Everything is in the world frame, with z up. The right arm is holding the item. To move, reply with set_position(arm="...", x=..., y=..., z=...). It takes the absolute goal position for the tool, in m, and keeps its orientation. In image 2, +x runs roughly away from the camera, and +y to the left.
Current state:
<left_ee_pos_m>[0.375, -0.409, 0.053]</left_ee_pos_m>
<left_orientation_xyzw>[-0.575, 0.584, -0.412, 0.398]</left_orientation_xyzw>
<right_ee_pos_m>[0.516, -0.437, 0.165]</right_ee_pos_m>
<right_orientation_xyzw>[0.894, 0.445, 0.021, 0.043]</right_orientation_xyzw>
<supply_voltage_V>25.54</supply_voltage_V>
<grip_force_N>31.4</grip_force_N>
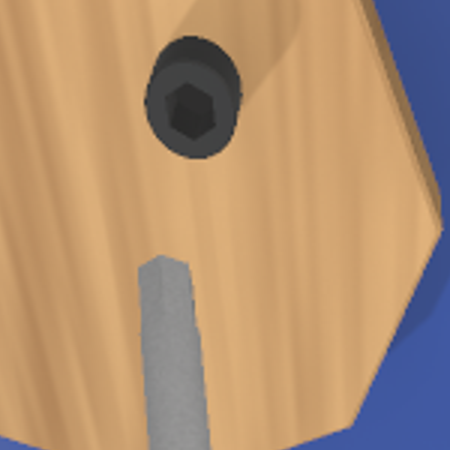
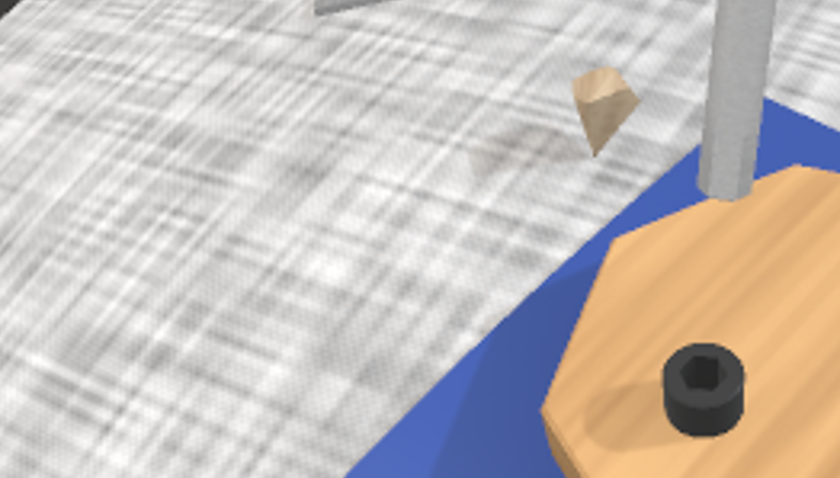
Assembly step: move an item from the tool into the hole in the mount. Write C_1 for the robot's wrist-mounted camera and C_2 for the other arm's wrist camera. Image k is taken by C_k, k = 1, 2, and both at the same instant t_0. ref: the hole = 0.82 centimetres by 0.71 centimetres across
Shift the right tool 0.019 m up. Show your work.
Now at [0.516, -0.437, 0.165]
Move by [0.000, 0.000, 0.019]
x: 0.516 + 0.000 = 0.516
y: -0.437 + 0.000 = -0.437
z: 0.165 + 0.019 = 0.184
=> set_position(arm="right", x=0.516, y=-0.437, z=0.184)
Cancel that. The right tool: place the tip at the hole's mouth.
set_position(arm="right", x=0.511, y=-0.434, z=0.128)
